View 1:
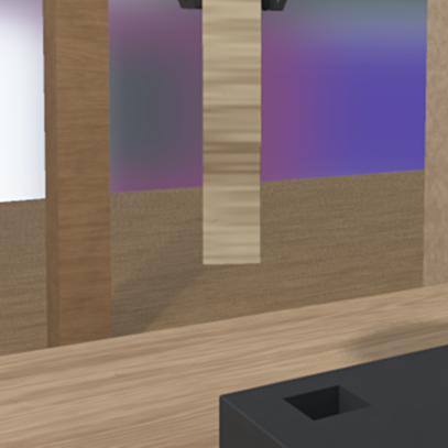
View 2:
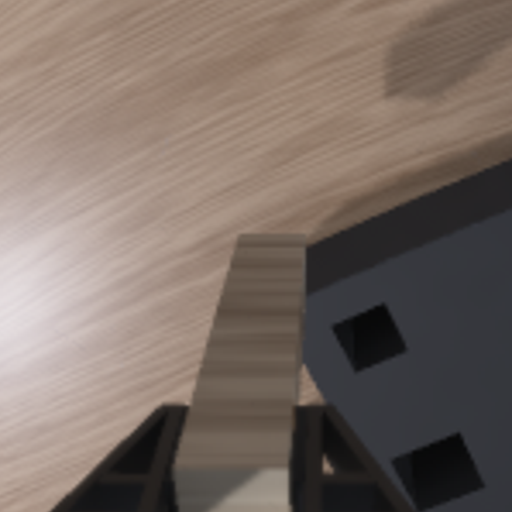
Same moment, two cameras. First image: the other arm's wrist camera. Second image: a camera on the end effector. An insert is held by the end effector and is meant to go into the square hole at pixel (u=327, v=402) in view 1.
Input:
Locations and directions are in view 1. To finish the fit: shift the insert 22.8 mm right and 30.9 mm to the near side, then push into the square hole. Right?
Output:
Not yet. Twist the insert 26 degrees counterclockwise, as seen from its tail end. Then make that move, and guide it straight in.
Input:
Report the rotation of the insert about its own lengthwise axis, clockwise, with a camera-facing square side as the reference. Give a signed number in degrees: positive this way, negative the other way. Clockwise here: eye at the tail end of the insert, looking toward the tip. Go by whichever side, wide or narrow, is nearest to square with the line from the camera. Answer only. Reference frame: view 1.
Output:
2
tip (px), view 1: (233, 257)
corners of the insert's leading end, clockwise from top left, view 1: (207, 251), (260, 250), (260, 262), (203, 264)
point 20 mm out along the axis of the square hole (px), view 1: (327, 317)
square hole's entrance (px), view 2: (369, 338)
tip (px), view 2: (272, 264)
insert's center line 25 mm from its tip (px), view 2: (264, 313)
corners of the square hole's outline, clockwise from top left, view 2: (330, 326), (384, 302), (408, 351), (355, 373)
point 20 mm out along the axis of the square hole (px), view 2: (373, 375)
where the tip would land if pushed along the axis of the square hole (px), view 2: (279, 224)
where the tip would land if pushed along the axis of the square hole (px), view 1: (232, 360)
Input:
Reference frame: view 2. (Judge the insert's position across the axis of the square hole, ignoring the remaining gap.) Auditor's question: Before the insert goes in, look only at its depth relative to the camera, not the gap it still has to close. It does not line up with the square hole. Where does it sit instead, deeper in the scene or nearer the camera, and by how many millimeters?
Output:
Nearer the camera, 30.9 mm
